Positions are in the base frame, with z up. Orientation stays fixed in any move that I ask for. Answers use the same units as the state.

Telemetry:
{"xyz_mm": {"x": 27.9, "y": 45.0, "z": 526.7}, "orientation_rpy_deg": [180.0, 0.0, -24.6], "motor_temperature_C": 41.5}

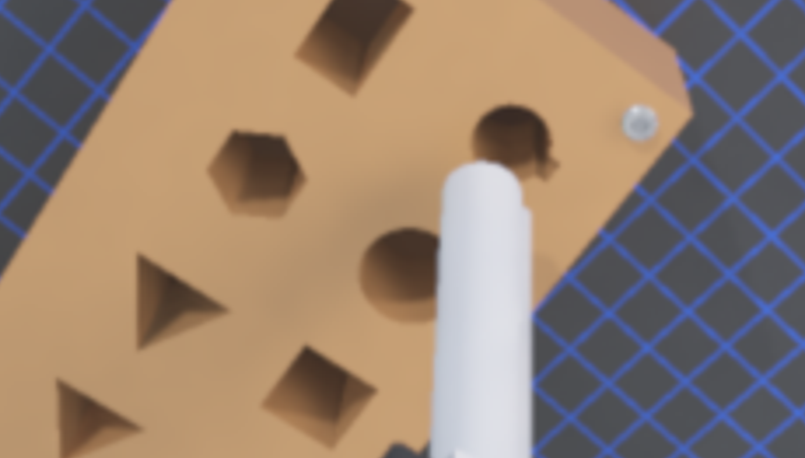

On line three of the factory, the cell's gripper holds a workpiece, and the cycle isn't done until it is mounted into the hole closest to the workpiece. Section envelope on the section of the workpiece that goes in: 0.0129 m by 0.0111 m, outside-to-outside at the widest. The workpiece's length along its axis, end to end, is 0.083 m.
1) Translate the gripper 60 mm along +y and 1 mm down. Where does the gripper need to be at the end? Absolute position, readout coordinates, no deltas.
{"x": 27.9, "y": 105.0, "z": 525.7}

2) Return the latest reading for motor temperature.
41.5 C
